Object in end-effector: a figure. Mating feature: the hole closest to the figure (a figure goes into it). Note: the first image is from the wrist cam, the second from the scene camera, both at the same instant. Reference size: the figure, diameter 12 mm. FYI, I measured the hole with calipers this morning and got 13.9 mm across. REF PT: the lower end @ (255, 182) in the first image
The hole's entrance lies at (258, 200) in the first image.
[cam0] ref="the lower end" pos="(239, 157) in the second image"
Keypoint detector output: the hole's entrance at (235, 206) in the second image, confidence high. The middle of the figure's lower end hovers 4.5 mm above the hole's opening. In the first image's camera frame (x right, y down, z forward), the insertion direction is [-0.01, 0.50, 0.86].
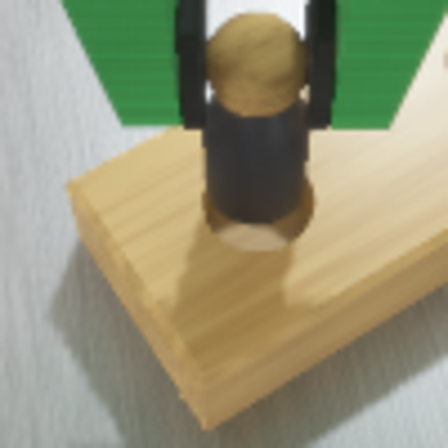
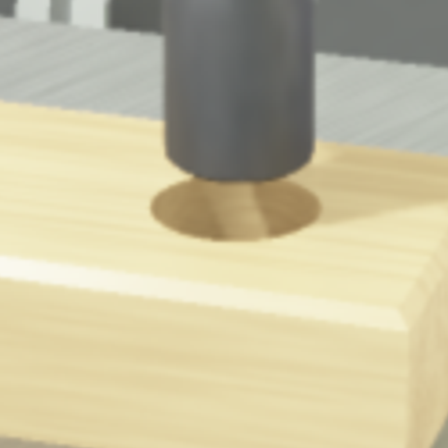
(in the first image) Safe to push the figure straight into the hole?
Yes. It's lined up and straight, so push it straight in.
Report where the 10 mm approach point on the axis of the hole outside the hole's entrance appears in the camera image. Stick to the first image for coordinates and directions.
(258, 158)
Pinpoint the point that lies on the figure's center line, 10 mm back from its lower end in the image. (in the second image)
(239, 40)
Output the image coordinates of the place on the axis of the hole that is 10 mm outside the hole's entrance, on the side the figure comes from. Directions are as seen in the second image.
(236, 92)
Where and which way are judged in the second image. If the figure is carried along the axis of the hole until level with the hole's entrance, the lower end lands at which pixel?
(239, 208)
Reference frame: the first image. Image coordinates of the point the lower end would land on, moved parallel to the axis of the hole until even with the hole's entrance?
(255, 201)
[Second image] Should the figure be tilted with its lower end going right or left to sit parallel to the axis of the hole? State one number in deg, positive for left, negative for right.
0
